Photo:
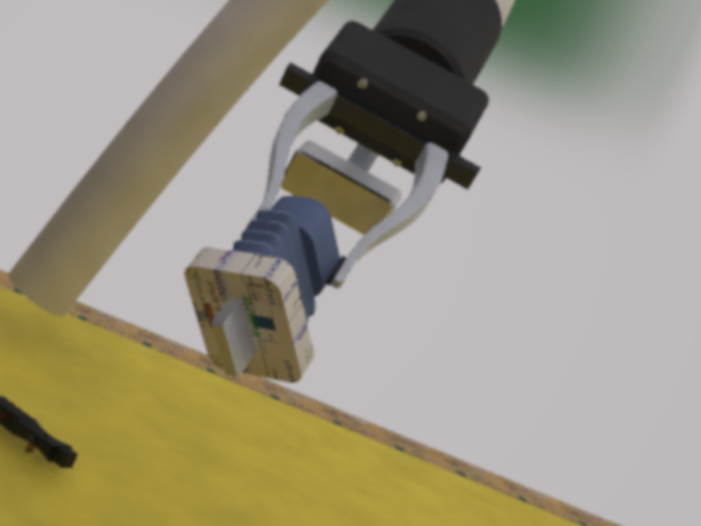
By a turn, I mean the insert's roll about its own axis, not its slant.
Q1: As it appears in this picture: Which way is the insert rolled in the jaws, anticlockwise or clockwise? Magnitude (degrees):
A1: anticlockwise, 31°
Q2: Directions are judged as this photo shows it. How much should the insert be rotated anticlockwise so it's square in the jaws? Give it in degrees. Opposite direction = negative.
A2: -31
